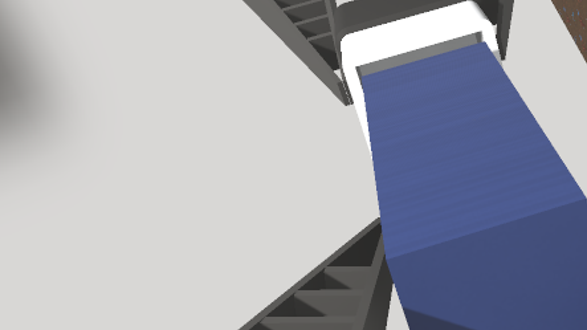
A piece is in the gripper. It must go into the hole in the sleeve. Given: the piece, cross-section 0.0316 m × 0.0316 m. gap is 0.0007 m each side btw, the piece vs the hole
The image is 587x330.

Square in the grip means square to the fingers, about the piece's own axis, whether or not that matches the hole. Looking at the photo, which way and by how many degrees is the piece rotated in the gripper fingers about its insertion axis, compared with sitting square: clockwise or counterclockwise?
counterclockwise, 13°
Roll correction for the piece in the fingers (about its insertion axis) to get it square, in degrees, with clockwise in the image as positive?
13°
